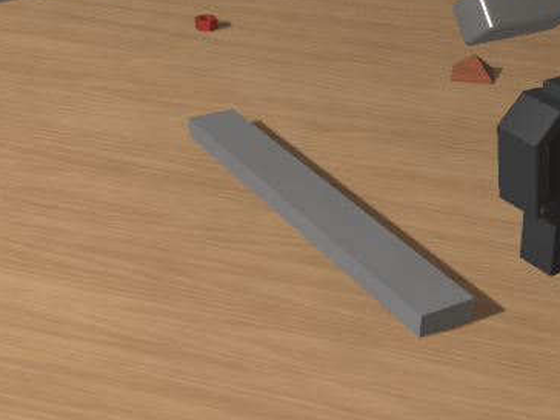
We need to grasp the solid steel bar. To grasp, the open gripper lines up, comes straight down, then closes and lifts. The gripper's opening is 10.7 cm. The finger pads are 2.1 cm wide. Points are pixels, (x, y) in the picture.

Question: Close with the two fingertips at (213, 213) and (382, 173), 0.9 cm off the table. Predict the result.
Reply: It's held firmly, and lifts cleanly.
